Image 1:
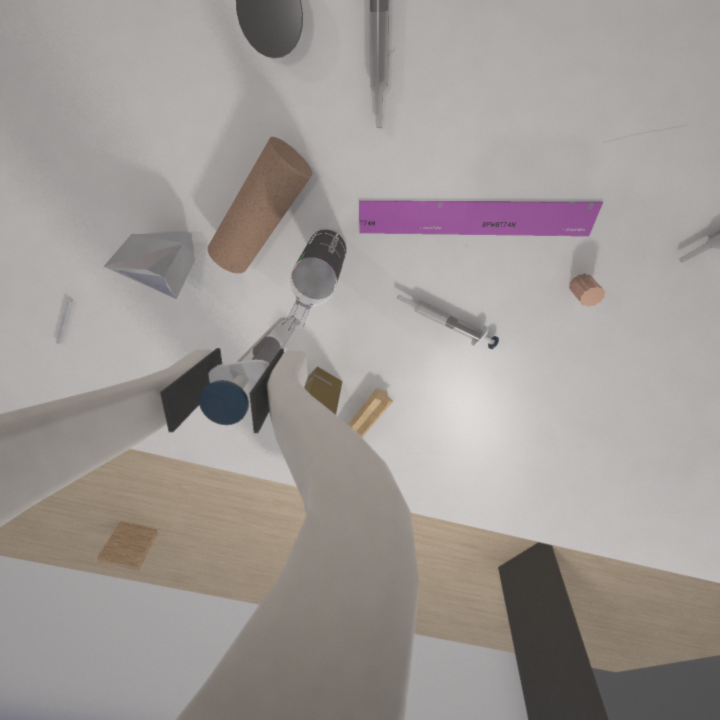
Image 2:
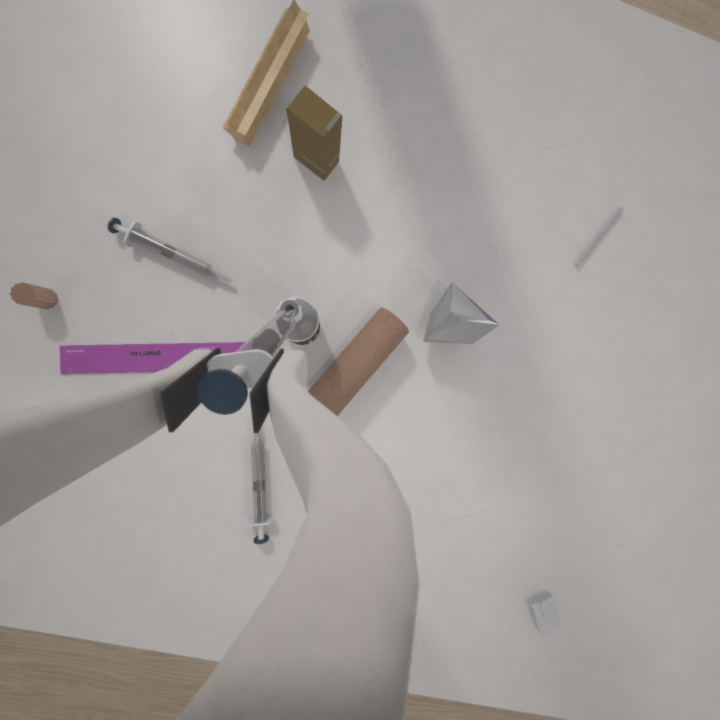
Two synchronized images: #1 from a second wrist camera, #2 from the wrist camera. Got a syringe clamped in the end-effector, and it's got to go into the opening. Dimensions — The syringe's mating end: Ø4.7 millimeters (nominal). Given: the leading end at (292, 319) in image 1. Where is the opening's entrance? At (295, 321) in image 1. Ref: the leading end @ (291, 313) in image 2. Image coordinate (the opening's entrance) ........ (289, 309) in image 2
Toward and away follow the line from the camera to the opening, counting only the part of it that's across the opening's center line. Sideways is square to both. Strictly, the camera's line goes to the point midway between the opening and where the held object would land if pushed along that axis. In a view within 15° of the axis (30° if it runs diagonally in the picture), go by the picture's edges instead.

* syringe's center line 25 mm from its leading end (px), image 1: (282, 331)
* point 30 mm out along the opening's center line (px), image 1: (280, 356)
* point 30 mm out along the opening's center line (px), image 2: (282, 299)
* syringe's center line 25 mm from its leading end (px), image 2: (282, 324)
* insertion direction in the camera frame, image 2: [-0.11, 0.00, 0.99]
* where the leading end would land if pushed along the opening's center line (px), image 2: (292, 313)
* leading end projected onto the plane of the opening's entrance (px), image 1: (292, 318)

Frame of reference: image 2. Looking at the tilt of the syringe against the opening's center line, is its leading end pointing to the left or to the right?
right

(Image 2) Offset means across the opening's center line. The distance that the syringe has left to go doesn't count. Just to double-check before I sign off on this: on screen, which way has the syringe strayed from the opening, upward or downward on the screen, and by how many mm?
Downward, 2 mm

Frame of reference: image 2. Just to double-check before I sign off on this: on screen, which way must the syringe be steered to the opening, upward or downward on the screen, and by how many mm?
Upward, 2 mm

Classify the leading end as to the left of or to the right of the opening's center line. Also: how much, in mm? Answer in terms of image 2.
right, 1 mm

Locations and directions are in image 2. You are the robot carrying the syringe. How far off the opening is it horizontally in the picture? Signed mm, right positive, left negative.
+1 mm

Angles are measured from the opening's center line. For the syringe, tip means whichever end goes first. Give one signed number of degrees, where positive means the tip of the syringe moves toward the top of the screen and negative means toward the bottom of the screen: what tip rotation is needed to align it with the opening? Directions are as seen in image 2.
-20

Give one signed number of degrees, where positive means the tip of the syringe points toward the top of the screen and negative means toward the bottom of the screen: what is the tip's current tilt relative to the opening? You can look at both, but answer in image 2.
20
